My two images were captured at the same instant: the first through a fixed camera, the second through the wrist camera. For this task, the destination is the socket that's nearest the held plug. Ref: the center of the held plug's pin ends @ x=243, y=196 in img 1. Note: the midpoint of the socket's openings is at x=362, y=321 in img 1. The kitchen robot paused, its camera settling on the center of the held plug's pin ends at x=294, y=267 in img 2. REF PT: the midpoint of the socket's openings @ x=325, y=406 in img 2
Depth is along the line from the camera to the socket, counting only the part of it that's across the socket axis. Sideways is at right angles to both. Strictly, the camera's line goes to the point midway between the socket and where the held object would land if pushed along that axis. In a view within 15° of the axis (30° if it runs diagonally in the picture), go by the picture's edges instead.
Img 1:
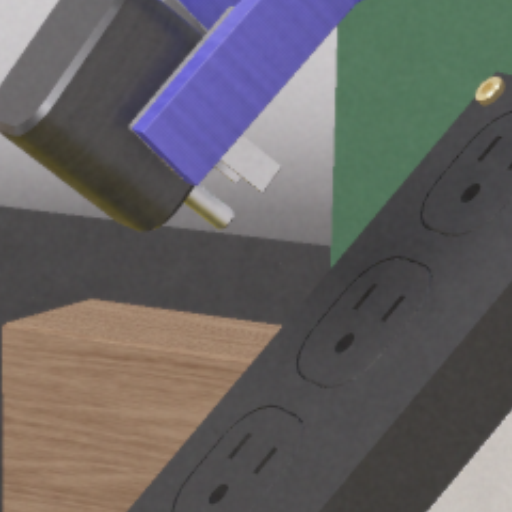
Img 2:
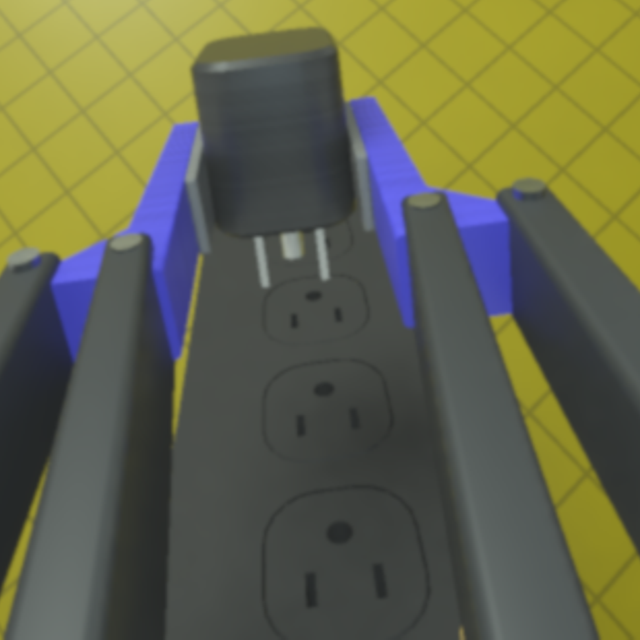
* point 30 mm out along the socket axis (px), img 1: x=269, y=228
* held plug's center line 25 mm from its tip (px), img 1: x=151, y=123
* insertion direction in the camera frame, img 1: [0.66, 0.58, 0.47]
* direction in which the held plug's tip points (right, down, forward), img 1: [0.73, 0.50, 0.46]
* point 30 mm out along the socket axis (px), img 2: x=309, y=301
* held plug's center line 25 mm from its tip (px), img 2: x=280, y=160
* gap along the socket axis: 40 mm
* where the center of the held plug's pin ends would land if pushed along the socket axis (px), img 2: x=317, y=408
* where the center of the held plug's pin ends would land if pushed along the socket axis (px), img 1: x=369, y=321
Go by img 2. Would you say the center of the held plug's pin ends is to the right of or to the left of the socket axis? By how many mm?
2 mm left
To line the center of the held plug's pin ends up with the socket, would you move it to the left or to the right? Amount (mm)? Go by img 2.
2 mm right
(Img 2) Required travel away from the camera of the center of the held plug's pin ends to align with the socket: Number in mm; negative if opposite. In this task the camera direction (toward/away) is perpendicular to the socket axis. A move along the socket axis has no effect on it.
0
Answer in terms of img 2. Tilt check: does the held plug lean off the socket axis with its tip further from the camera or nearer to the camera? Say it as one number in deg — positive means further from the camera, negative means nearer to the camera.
-6
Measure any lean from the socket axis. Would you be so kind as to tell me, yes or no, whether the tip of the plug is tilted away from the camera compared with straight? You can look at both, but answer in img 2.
No
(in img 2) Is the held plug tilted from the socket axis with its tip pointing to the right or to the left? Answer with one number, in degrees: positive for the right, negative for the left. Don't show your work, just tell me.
-1
